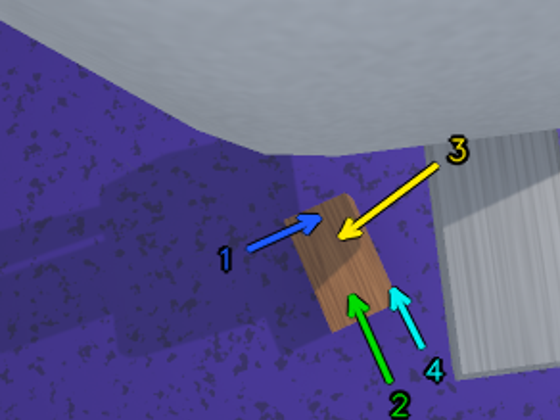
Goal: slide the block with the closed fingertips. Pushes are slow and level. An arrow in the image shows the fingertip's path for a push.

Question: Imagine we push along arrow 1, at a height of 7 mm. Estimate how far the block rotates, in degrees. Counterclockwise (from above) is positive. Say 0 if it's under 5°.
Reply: -27
